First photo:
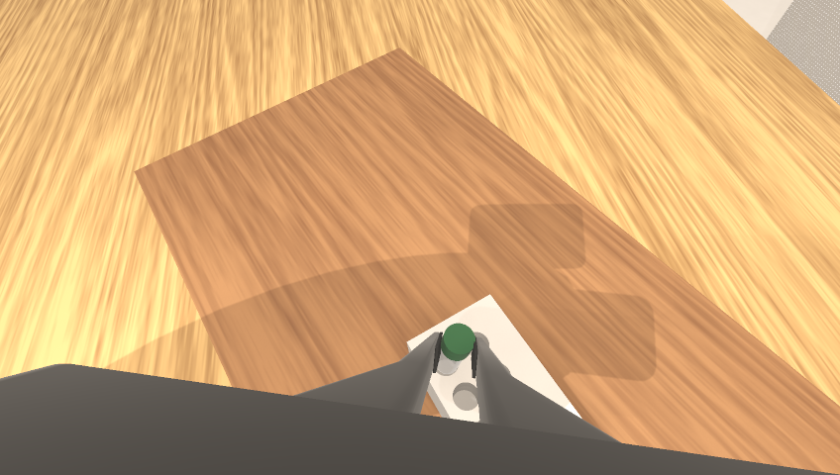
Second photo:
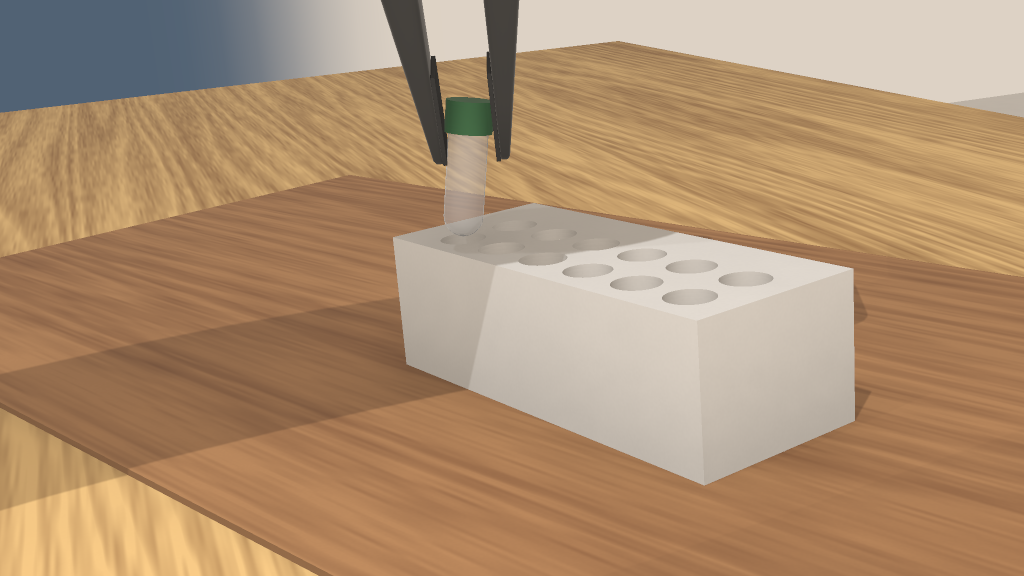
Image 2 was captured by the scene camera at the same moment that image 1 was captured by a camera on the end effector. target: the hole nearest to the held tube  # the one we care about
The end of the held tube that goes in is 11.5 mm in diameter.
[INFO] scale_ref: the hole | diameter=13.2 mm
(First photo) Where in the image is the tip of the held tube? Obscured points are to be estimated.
(445, 365)

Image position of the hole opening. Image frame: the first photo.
(445, 362)

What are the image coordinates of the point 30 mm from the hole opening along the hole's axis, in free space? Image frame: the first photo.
(446, 344)

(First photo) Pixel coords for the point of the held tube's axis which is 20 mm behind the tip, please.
(452, 352)

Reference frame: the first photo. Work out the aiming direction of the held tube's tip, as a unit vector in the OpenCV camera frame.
[-0.10, 0.55, 0.83]

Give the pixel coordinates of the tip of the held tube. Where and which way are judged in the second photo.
(462, 235)

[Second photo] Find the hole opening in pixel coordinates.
(463, 238)

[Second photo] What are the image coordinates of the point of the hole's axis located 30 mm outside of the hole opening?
(453, 136)

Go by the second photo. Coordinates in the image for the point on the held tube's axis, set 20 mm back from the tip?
(466, 166)

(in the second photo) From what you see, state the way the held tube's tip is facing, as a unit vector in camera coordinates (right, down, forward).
[-0.06, 0.97, 0.24]

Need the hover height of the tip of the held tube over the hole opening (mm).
1.4

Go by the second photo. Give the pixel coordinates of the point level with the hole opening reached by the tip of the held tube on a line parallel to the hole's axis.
(462, 240)

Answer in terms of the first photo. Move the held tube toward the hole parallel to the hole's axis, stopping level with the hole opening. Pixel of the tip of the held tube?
(445, 366)

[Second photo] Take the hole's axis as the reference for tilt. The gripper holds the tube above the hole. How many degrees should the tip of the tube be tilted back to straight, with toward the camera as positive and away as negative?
-2°

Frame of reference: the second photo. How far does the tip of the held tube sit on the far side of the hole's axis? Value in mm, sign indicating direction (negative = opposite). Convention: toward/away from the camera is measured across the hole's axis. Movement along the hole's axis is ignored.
-1.6

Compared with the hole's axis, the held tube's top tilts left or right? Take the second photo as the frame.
Right

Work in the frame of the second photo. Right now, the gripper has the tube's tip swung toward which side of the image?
Left
